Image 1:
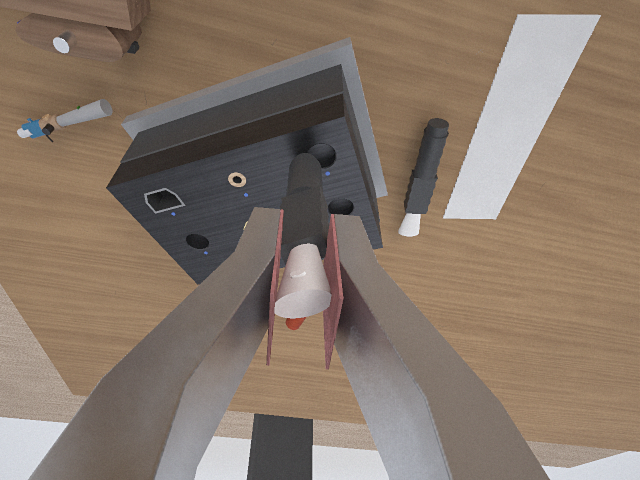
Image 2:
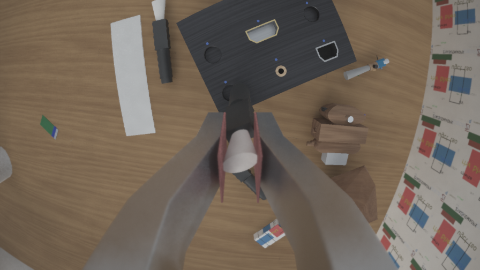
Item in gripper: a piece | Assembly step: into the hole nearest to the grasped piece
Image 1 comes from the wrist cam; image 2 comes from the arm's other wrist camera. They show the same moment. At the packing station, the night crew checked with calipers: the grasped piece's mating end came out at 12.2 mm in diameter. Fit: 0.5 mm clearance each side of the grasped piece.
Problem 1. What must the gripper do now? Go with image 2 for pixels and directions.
Swing the piece's back end 14° up in the image, pivoting on its tip. Move the piece 7 mm left and 3 mm down in the image. Then guide it straight in.
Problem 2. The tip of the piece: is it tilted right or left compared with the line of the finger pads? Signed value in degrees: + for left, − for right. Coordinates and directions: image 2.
0
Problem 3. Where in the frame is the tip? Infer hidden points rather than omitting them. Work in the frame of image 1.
[305, 165]
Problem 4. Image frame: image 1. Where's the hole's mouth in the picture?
[321, 156]
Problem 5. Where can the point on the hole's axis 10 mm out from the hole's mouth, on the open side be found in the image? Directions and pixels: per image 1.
[321, 169]
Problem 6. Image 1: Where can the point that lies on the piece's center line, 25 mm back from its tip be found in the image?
[304, 189]
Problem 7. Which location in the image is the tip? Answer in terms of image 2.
[239, 90]
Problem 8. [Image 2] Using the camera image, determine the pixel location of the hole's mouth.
[230, 93]
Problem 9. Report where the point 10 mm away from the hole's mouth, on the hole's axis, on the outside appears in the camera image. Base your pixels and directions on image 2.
[230, 94]
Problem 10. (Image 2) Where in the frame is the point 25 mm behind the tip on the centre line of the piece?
[239, 102]
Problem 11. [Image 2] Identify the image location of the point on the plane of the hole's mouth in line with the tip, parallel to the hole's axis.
[239, 89]
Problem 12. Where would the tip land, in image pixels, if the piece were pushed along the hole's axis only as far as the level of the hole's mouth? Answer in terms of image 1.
[305, 160]
